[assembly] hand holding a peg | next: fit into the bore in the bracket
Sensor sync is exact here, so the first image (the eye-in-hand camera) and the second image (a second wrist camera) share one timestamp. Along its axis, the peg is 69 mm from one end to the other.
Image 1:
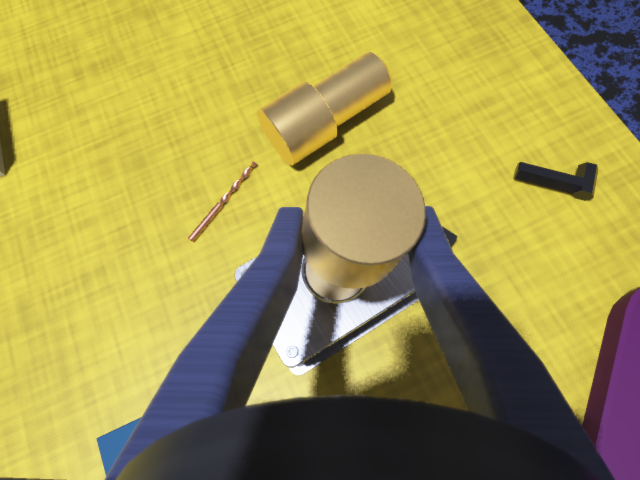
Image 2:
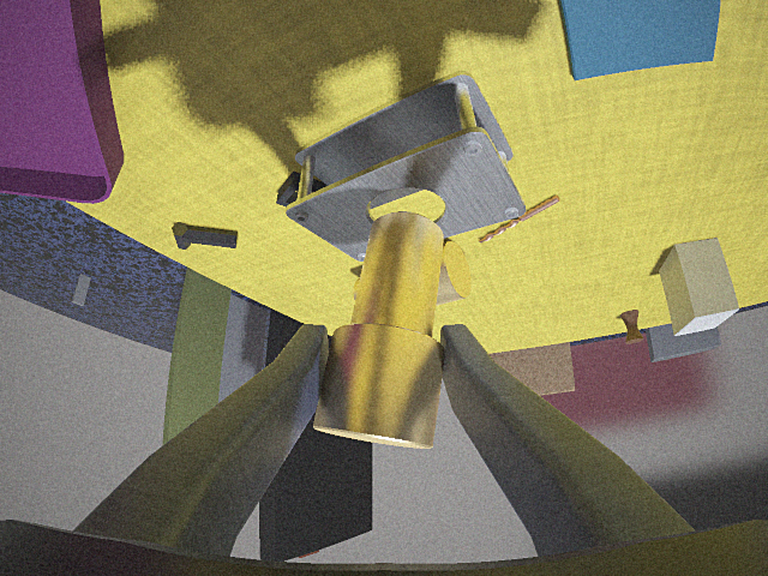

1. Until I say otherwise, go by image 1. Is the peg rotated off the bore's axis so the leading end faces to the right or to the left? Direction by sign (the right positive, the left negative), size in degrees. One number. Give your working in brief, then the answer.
Leading end at [335, 271]
50 mm back along its center line: [355, 229]
If it were straight, that would be at [329, 222]
The difference has a component of 25.4 px to the right
At about 3.22 px/mm, that's 25.4 / 3.22 = 7.9 mm
Its rear end leans asin(7.9 / 50) = 9° that way, so its leading end points to the left
=> -9
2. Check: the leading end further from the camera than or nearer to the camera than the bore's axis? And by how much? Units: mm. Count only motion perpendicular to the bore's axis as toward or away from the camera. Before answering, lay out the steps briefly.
Image 1: leading end at [335, 271], bore at [336, 269]
Image 2: leading end at [407, 229], bore at [407, 213]
Let g be the gap along the axis, d the offset away from image 1's camera, and s the offset to the right in image 1
s ≈ -0.4 mm
In image 1 it looks -0.8 mm out along the axis: 0.31 g + 0.95 d = -0.8
In image 2 it looks 5.7 mm out along the axis: 0.83 g + 0.56 d + 0.03 s = 5.7
Solving: g = 9.6 mm, d = -4.0 mm
=> Nearer, 4.0 mm
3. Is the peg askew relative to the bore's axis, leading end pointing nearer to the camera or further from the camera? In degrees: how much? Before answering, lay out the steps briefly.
Leading end at [335, 271]
50 mm back along its center line: [355, 229]
If it were straight, that would be at [329, 222]
The difference has a component of 9.6 px nearer to the camera
At about 2.96 px/mm, that's 9.6 / 2.96 = 3.2 mm
Its rear end leans asin(3.2 / 50) = 4° that way, so its leading end points further from the camera
=> Further, 4°
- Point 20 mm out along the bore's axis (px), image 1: [334, 253]
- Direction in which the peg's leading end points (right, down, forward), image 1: [-0.10, 0.32, 0.94]
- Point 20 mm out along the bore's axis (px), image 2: [408, 262]
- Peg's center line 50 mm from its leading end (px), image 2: [383, 375]
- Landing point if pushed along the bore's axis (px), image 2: [407, 206]
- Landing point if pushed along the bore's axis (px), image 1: [336, 278]
